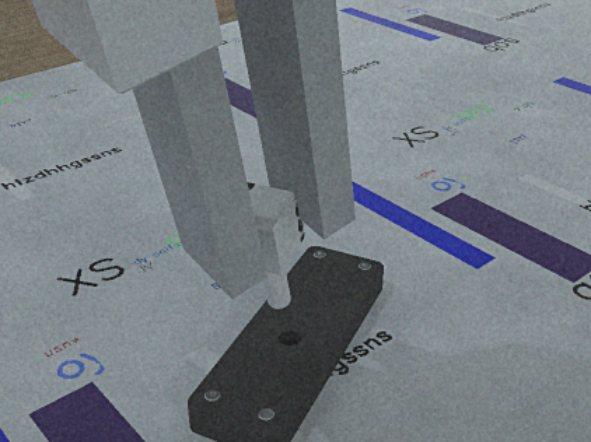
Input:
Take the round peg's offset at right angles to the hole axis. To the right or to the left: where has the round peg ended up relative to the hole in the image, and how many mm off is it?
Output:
To the left, 2.7 mm
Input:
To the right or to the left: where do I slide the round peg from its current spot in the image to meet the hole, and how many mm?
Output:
To the right, 2.7 mm
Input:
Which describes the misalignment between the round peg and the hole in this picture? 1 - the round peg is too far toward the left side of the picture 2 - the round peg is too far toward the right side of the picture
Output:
1
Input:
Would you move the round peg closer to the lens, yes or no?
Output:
No
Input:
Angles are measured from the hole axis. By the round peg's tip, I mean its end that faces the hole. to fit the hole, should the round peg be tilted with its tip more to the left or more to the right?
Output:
left
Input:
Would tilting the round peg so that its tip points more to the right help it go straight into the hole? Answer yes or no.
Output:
no
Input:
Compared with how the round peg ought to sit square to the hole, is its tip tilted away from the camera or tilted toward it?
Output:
Away from the camera
